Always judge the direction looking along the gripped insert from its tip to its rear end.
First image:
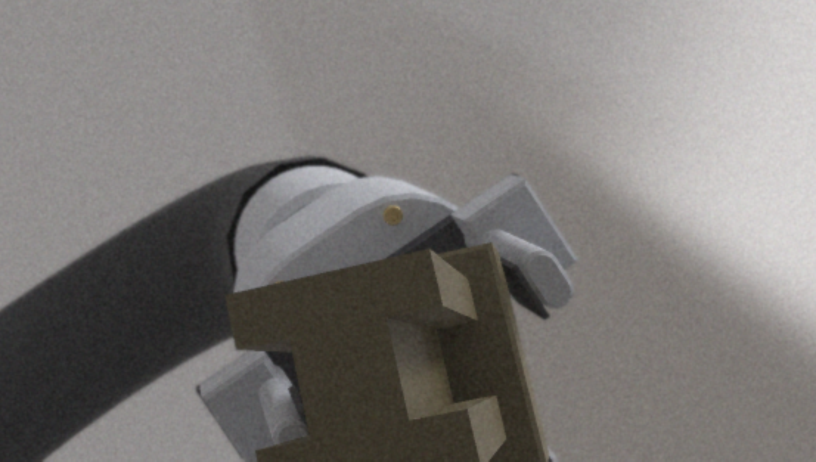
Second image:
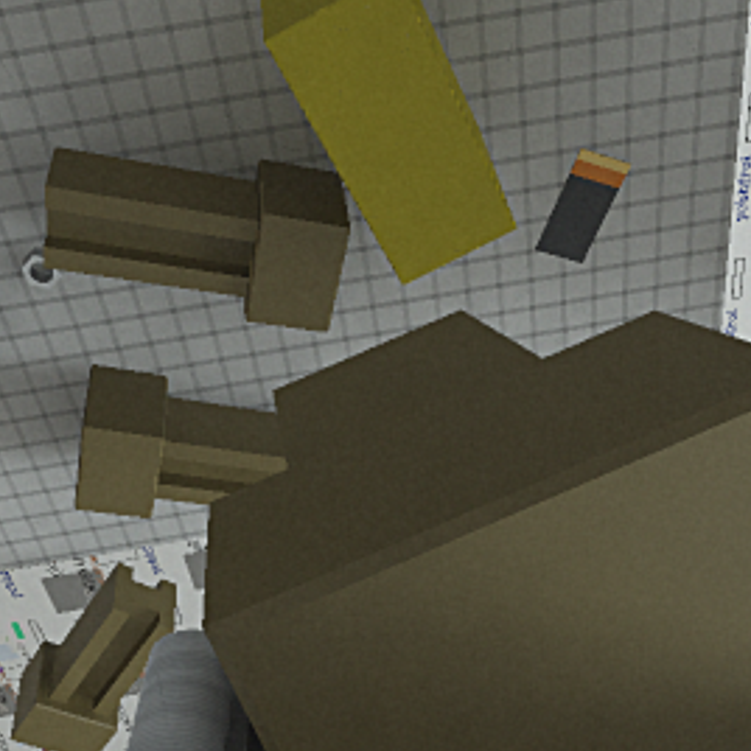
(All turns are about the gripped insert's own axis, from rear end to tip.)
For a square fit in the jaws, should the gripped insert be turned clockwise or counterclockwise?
Counterclockwise
